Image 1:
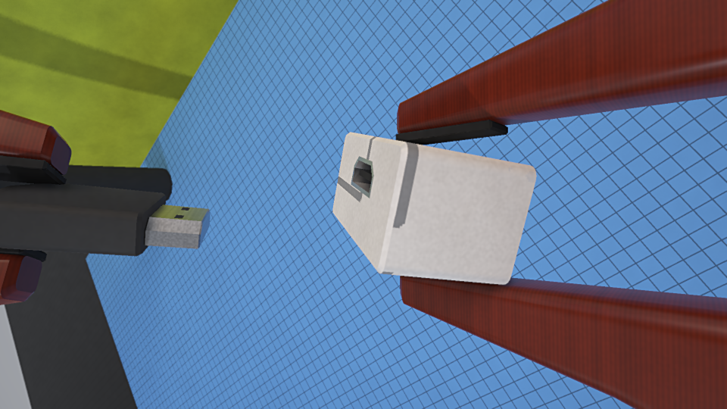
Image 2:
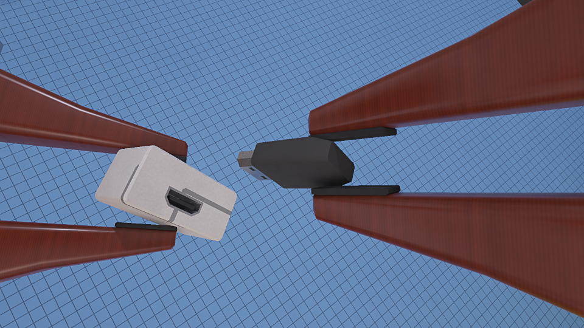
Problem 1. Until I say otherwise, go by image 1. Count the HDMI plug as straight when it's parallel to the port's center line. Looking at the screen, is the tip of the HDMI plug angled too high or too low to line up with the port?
Too high
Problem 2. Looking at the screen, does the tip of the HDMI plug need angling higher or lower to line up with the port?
Lower
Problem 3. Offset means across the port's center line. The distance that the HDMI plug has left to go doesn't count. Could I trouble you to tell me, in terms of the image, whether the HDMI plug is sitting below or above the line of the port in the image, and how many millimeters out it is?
Below, 14 mm
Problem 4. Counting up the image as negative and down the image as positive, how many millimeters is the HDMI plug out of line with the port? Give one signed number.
+14 mm
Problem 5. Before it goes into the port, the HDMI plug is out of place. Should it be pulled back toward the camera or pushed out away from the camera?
Pulled back
